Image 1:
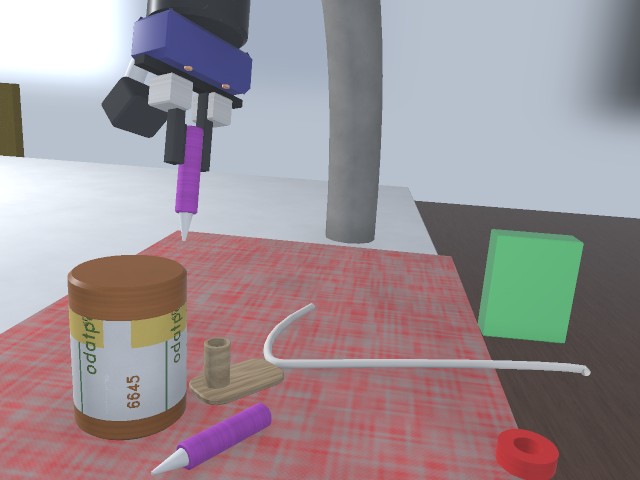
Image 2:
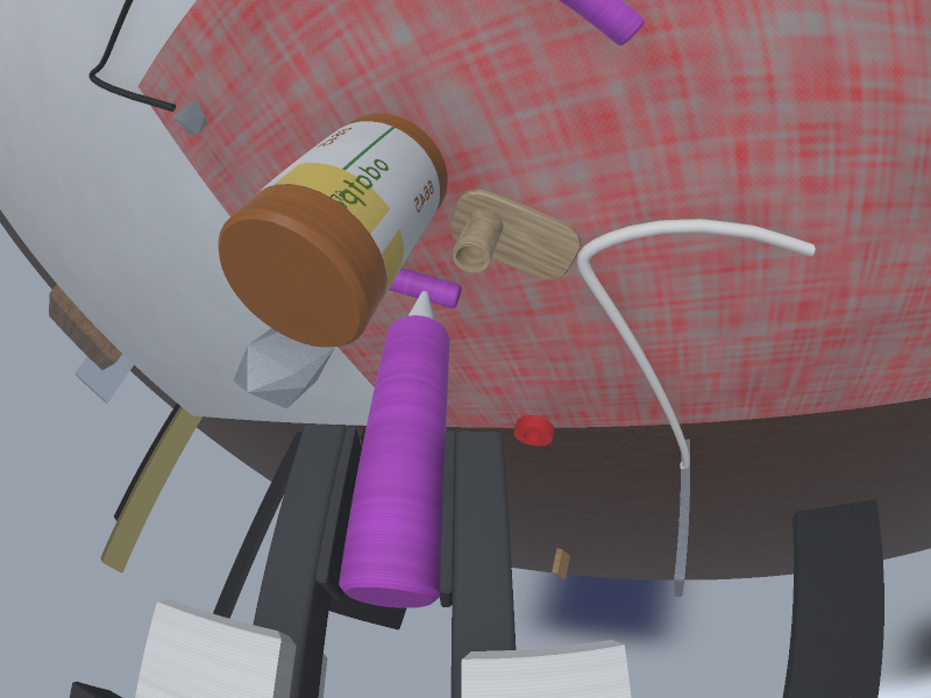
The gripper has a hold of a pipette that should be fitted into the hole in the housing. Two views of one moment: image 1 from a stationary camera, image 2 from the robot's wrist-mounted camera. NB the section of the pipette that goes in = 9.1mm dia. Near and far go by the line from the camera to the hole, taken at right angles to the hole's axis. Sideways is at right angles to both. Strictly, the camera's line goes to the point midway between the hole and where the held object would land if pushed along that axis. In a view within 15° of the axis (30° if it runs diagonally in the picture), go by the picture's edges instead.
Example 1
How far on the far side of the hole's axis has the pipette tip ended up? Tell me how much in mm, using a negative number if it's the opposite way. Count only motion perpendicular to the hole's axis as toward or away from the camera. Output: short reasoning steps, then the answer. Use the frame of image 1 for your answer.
Image 1: tip at (183, 241), hole at (217, 342)
Image 2: tip at (424, 294), hole at (470, 258)
Let g be the gap along the axis, d the offset away from image 1's camera, and s the offset to the right in image 1
s ≈ -21.6 mm
In image 1 it looks 63.9 mm out along the axis: 0.91 g + 0.42 d + 0.01 s = 63.9
In image 2 it looks 13.1 mm out along the axis: 0.65 g - 0.67 d + 0.35 s = 13.1
Solving: g = 58.5 mm, d = 25.9 mm
Final answer: +25.9

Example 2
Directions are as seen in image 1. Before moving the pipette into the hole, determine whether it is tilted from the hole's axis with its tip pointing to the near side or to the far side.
Near side
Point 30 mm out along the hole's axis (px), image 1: (218, 297)
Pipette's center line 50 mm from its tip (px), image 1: (189, 163)
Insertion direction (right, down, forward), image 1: [-0.07, 0.97, 0.25]
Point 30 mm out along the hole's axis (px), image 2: (448, 307)
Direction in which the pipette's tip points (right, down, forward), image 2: [0.00, -0.66, 0.75]
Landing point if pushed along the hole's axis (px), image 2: (480, 188)
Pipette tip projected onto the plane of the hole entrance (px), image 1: (183, 326)

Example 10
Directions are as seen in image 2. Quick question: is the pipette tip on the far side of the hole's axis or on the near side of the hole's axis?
Near side

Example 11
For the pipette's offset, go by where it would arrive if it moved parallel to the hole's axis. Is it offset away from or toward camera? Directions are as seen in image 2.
Toward
